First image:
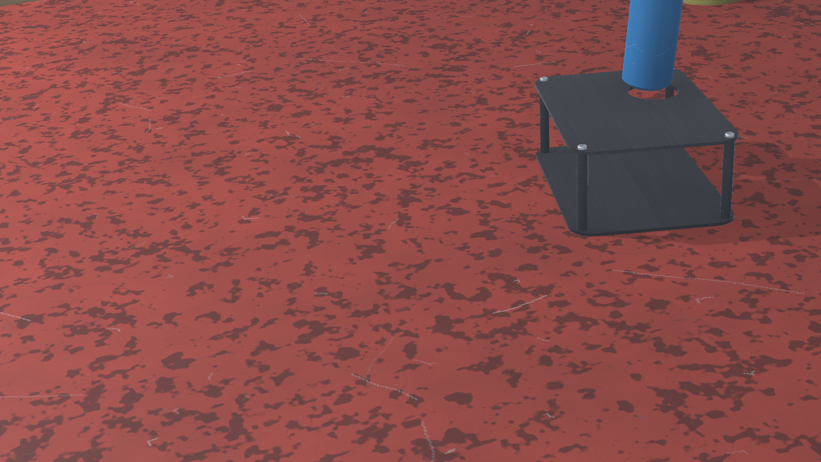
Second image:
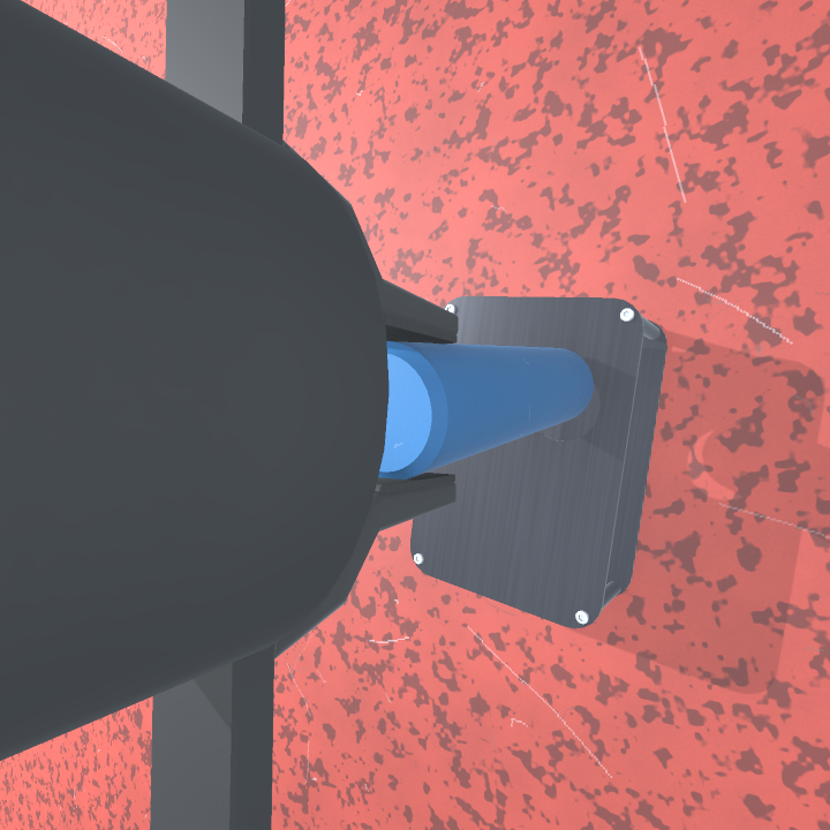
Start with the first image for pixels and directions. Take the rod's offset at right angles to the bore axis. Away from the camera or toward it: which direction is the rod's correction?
Toward the camera.
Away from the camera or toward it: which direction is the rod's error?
Away from the camera.
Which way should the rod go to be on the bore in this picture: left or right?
right
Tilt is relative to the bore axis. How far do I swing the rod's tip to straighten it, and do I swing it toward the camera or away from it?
5°, toward the camera
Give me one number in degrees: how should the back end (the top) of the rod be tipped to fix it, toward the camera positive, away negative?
-5°
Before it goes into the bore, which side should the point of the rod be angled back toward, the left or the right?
It should be angled back toward the right.
